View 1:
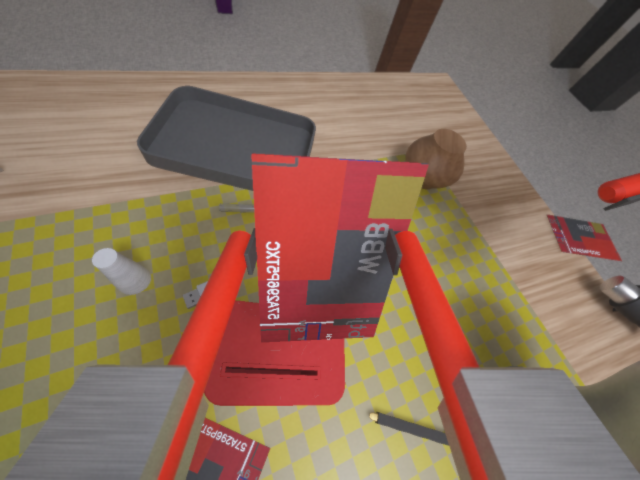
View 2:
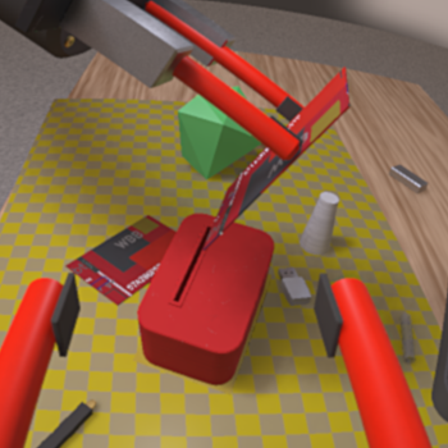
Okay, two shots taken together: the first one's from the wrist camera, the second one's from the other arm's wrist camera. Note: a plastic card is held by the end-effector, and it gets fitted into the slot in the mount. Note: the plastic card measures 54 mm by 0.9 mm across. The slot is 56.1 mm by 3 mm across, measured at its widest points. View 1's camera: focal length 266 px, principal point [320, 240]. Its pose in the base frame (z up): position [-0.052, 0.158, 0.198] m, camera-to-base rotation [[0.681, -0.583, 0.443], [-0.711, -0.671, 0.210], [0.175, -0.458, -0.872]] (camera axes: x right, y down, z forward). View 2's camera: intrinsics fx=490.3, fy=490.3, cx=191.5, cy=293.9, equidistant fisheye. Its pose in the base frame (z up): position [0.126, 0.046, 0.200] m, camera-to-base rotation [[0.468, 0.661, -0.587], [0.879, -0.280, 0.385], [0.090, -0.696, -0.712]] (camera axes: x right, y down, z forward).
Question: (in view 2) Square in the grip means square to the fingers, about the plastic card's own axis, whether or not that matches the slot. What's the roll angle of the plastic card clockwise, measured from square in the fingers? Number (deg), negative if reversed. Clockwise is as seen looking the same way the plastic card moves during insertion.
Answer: -7
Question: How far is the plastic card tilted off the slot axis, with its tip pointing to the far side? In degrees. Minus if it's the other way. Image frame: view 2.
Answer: -7
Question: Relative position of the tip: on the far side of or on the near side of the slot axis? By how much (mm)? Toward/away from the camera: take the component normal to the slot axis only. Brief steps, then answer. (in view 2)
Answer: View 2: tip at [216, 217], slot at [194, 261]
View 1: tip at [319, 339], slot at [274, 371]
Let g be the gap along the axis, d the offset away from view 2's camera, and s the offset to the right in view 2
s ≈ 10.1 mm
In view 2 it looks 21.2 mm out along the axis: 0.6 g + 0.8 d - 0.02 s = 21.2
In view 1 it looks 21.2 mm out along the axis: 0.23 g - 0.96 d - 0.18 s = 21.2
Solving: g = 51.3 mm, d = -11.7 mm
Answer: near side, 11.7 mm
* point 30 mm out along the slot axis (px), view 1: [287, 370]
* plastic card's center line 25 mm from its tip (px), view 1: [324, 302]
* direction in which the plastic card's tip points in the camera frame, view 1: [-0.09, 0.83, 0.55]
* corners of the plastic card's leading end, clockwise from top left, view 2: [226, 190], [228, 191], [204, 249], [203, 248]
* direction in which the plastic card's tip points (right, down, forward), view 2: [-0.55, 0.51, 0.65]
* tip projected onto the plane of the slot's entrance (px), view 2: [211, 280]
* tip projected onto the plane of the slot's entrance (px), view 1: [289, 348]
